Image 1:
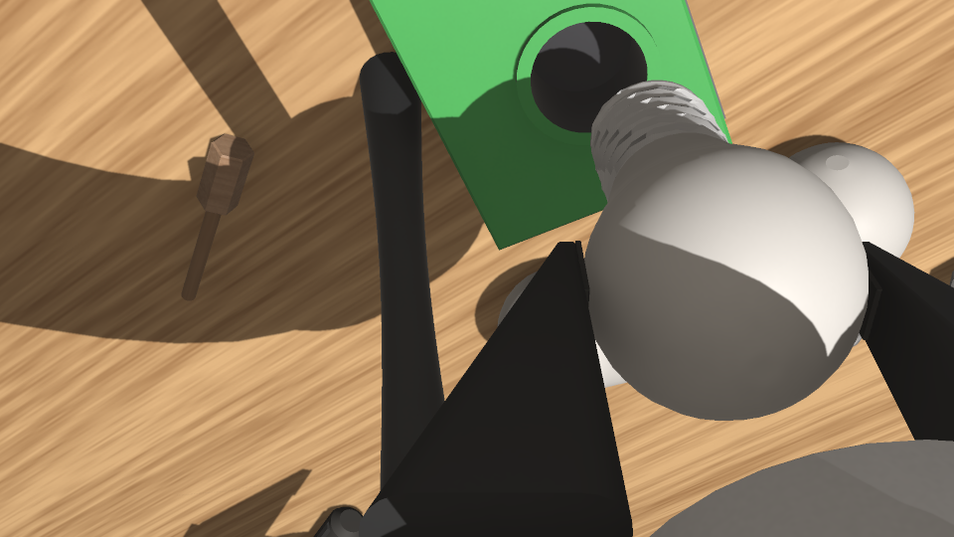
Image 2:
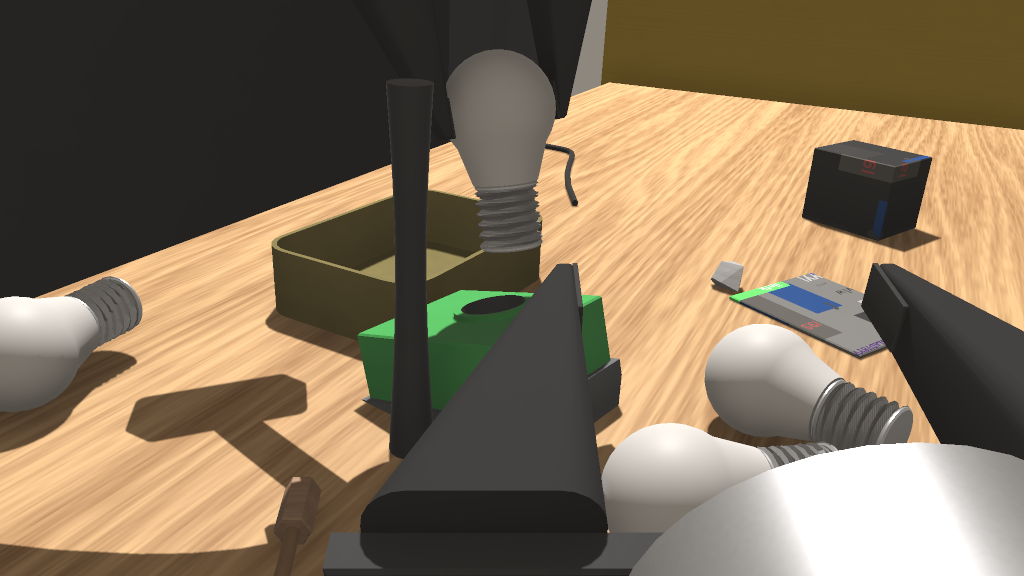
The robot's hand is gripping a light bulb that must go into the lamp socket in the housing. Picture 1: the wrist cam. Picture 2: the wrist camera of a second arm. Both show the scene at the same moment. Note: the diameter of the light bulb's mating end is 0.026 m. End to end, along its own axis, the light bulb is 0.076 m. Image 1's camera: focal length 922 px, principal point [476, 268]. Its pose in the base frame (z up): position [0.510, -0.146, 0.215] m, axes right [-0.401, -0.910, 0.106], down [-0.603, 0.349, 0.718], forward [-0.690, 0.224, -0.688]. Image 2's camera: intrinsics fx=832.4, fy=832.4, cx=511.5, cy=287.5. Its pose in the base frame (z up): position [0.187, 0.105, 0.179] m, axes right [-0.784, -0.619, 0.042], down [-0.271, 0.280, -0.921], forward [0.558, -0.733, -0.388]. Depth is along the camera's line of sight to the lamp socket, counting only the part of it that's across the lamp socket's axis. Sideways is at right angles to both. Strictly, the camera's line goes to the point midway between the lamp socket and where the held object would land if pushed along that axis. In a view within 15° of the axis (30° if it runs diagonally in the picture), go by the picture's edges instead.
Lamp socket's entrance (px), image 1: [588, 79]
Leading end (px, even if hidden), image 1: [648, 134]
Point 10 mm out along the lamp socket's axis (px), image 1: [593, 95]
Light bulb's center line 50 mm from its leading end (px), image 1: [713, 267]
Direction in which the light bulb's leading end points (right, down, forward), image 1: [-0.06, -0.56, 0.83]
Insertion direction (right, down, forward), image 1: [0.00, -0.54, 0.84]
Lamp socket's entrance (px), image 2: [493, 304]
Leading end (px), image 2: [511, 246]
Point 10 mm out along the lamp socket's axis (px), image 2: [489, 280]
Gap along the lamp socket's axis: 22 mm
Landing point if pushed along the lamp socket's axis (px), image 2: [520, 299]
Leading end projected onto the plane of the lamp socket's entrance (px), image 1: [633, 94]
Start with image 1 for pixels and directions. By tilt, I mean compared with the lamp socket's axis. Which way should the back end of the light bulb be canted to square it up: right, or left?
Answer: It should be canted left.
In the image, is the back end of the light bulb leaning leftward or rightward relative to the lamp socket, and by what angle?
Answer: Rightward, 3°
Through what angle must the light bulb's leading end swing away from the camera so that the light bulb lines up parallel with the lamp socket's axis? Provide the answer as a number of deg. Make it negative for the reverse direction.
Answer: 3
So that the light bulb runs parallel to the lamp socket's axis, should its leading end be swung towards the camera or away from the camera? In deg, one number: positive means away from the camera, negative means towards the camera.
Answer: 3
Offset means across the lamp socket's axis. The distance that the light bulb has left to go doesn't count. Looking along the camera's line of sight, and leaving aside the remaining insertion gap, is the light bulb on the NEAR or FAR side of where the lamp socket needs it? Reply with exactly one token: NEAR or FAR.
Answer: FAR
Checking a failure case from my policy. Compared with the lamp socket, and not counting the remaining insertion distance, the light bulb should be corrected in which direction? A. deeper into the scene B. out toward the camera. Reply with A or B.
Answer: B
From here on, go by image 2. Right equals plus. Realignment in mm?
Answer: -11 mm
